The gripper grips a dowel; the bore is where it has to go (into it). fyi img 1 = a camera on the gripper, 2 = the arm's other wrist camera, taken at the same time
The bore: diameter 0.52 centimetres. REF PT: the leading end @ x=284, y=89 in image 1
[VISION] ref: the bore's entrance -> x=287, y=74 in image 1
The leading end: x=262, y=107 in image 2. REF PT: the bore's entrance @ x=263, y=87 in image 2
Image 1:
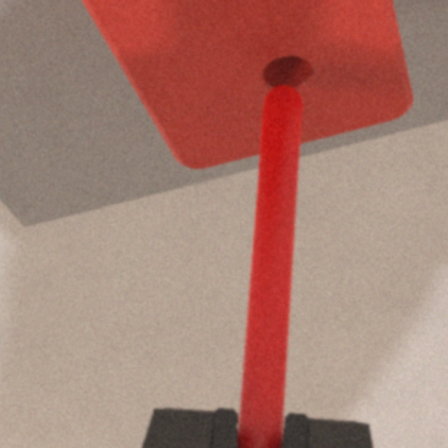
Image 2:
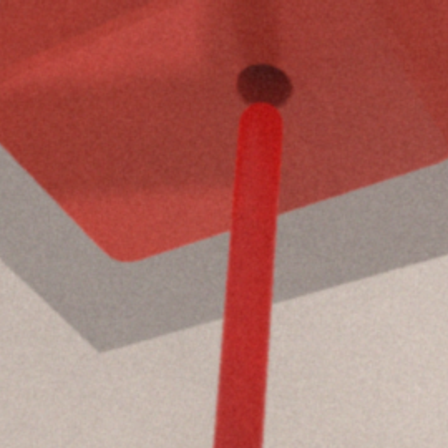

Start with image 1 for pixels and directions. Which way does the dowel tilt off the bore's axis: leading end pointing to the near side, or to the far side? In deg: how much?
0°
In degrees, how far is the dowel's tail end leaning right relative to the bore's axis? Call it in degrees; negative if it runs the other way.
-10
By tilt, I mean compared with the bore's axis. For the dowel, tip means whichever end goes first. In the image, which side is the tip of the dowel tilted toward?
Right
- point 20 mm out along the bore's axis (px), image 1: x=311, y=233
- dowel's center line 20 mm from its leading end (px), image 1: x=272, y=254
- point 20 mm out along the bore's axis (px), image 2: x=233, y=249
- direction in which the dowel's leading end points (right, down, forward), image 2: [0.07, -0.90, 0.43]
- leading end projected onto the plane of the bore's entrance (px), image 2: x=265, y=92
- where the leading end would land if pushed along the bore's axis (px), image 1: x=281, y=74
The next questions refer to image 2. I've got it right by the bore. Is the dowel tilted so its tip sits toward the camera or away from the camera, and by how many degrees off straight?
Tip toward the camera, 8°
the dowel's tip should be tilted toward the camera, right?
no
